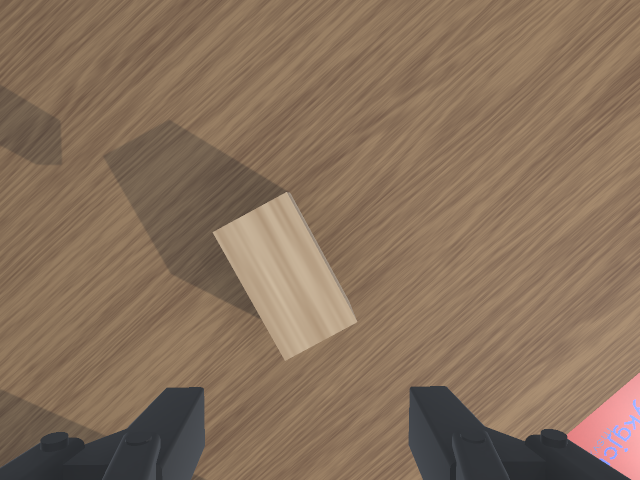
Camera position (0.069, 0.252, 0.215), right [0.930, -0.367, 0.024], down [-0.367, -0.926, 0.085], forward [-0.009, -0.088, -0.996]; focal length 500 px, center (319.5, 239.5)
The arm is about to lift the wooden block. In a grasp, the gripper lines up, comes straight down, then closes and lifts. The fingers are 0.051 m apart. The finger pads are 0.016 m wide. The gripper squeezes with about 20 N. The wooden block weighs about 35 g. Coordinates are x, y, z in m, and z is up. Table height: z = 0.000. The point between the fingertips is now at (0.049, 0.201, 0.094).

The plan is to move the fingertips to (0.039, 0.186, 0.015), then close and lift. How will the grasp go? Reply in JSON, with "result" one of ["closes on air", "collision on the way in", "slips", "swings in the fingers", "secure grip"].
{"result": "closes on air"}

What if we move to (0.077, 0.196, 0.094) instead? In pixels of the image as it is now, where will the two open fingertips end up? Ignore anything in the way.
(316, 394) and (519, 393)

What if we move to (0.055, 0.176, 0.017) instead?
(281, 384) and (405, 383)

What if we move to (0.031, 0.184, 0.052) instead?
(199, 426) and (350, 425)

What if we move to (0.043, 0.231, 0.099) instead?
(127, 323) and (345, 322)

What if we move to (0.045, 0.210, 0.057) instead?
(207, 346) and (365, 345)
